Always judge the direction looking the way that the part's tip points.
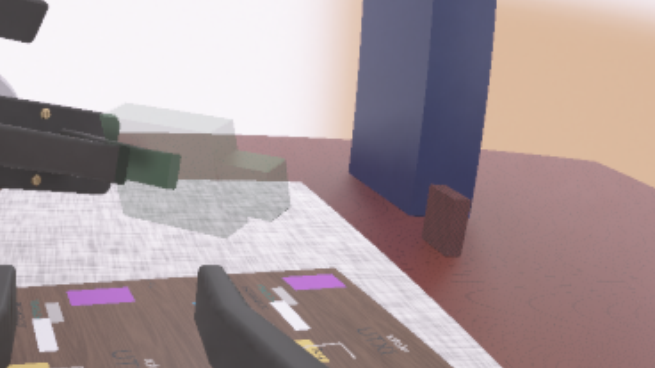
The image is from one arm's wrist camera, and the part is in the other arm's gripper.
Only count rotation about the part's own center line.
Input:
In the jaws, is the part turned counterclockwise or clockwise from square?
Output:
Clockwise
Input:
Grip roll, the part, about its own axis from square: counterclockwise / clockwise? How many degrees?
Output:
29° clockwise
